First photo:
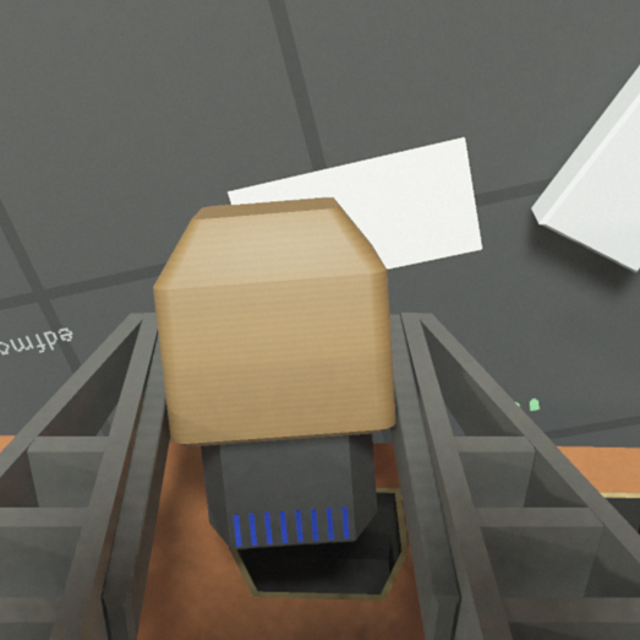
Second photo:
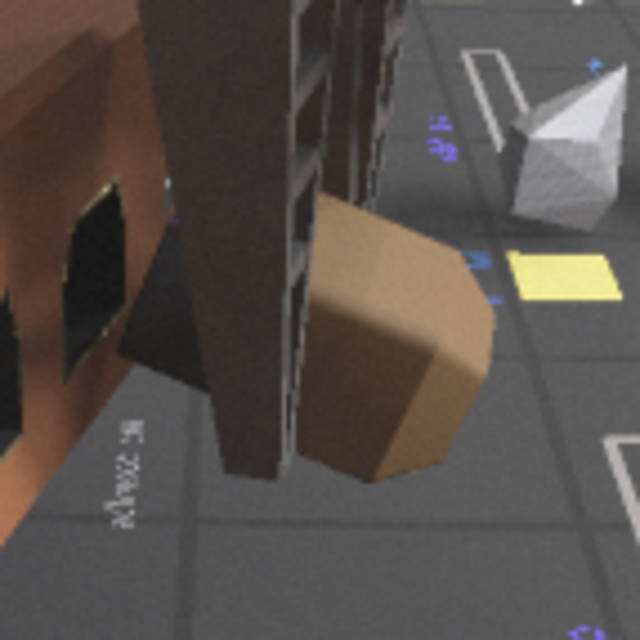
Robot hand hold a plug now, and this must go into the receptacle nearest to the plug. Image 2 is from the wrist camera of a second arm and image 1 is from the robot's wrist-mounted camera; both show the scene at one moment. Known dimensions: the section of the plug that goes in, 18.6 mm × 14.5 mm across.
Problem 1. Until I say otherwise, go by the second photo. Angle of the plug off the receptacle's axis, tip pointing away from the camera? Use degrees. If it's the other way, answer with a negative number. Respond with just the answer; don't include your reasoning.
-13

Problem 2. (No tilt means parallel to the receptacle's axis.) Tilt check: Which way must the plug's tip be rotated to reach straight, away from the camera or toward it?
The tip must be rotated 13° away from the camera.

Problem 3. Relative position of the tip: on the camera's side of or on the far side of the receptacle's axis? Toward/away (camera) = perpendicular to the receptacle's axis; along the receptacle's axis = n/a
far side

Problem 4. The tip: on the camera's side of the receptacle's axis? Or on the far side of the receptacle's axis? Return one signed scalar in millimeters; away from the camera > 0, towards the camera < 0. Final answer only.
+2.1

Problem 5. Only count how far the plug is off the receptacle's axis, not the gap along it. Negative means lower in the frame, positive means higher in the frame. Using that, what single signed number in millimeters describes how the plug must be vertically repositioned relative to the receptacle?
-2.5 mm

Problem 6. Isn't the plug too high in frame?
Yes

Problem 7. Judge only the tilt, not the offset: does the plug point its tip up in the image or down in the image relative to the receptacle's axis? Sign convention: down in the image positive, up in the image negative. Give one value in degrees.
-16

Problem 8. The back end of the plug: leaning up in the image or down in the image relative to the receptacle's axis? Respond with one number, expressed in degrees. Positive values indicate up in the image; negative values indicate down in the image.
-16
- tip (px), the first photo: [293, 513]
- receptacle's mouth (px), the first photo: [318, 539]
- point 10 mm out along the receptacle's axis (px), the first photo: [320, 476]
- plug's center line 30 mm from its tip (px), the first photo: [270, 249]
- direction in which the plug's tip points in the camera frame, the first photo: [0.08, 0.98, 0.20]
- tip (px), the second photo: [157, 255]
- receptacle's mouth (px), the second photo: [95, 271]
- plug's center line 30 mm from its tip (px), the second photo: [428, 370]
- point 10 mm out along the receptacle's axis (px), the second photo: [190, 284]
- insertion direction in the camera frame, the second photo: [-0.97, -0.11, 0.24]
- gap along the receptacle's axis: 5.7 mm
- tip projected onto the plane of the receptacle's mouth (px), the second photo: [105, 248]
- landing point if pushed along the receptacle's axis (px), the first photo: [292, 547]
